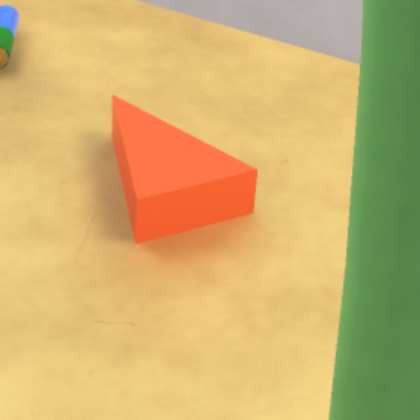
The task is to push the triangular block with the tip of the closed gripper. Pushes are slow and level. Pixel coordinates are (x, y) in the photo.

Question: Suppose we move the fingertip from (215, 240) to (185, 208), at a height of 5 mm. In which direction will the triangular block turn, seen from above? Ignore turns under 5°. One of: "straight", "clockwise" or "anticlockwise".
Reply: straight
